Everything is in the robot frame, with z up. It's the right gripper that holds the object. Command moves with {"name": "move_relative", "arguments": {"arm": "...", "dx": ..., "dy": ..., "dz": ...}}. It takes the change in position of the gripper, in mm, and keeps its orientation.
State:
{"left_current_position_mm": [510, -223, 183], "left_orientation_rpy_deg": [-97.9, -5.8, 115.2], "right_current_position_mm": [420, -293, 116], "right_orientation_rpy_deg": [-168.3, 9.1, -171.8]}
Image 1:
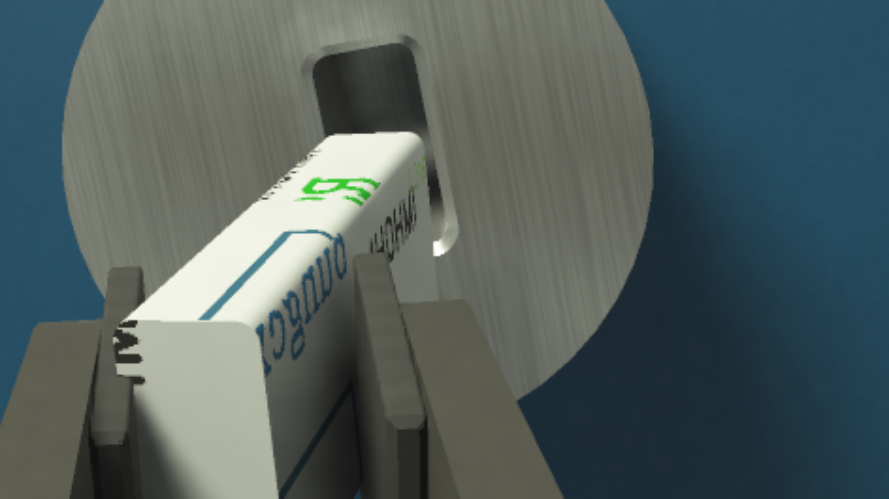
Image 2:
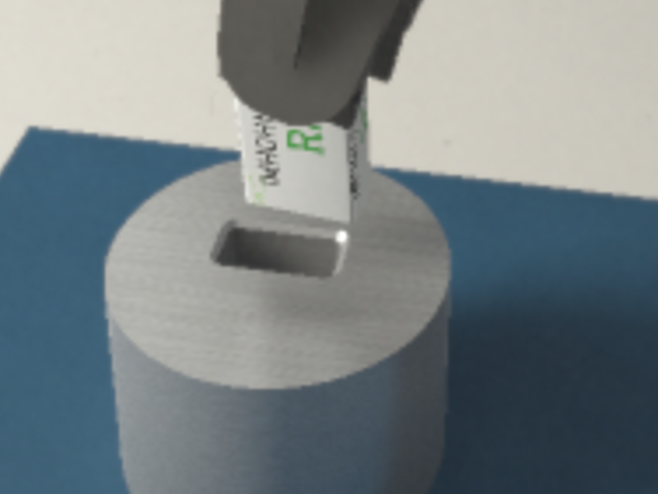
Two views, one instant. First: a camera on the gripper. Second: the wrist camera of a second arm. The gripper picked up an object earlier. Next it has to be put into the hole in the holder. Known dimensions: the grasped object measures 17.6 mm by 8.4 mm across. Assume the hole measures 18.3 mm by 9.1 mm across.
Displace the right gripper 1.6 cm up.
{"name": "move_relative", "arguments": {"arm": "right", "dx": 0, "dy": 0, "dz": 16}}
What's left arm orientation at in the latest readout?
[-97.9, -5.8, 115.2]
